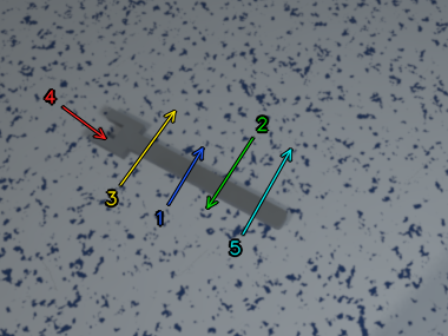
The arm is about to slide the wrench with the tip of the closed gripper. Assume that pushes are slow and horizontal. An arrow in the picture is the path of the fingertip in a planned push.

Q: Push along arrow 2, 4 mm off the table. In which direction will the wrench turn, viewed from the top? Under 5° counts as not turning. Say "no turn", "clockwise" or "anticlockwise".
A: clockwise
